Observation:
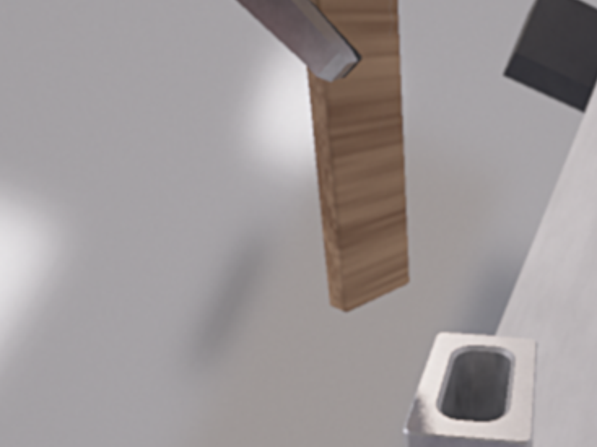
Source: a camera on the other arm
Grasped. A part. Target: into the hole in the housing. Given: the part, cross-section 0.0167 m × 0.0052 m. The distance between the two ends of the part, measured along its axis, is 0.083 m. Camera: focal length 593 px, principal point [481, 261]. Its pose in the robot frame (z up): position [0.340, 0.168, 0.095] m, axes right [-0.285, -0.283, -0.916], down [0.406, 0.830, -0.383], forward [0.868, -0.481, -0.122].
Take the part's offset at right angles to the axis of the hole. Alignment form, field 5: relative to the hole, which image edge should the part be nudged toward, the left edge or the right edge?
Right edge
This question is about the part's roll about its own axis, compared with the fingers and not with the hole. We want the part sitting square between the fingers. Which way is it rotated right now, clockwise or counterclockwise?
Right now it's rotated clockwise, by 31°.
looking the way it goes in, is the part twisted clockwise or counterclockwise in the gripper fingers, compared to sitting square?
clockwise
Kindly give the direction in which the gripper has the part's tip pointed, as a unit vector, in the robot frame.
[0.72, 0.58, -0.39]
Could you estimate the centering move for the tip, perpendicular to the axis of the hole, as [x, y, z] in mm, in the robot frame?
[-11.3, 1.0, -19.1]
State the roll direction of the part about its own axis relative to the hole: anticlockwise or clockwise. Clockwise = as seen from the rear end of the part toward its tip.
clockwise
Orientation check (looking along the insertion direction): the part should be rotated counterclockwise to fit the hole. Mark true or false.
True
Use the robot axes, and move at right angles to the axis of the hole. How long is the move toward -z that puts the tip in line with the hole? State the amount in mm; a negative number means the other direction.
19.1
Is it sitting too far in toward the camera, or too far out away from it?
Too far out away from it
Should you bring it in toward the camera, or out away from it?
In toward the camera
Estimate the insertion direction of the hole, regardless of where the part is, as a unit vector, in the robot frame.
[0.72, 0.58, -0.39]
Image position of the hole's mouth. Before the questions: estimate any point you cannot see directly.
[478, 379]
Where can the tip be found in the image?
[371, 294]
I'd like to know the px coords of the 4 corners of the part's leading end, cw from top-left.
[331, 306], [393, 278], [408, 283], [346, 313]
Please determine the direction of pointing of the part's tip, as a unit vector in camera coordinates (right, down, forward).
[-0.01, 0.92, 0.39]
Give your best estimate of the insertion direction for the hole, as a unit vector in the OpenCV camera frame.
[-0.01, 0.92, 0.39]
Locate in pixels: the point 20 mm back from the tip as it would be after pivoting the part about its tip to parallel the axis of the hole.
[364, 193]
